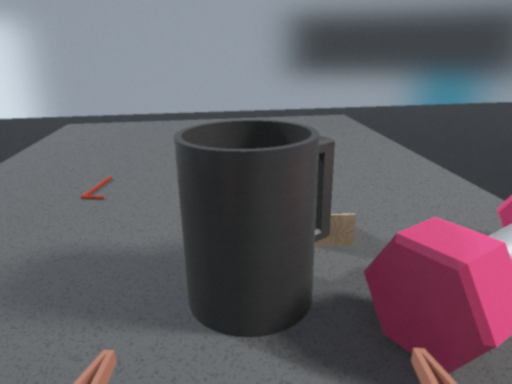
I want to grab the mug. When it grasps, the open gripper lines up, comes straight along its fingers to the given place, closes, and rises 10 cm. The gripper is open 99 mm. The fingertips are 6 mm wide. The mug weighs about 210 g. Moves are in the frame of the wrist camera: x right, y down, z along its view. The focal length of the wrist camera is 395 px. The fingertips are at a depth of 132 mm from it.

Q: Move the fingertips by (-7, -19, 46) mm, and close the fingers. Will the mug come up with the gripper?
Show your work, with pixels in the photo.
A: Open fingertips: (135, 272) and (354, 271)
Their height above the table: 44 mm
Way in: clear.
Between the pads: nothing. They close 8 mm short of it.
Answer: No.
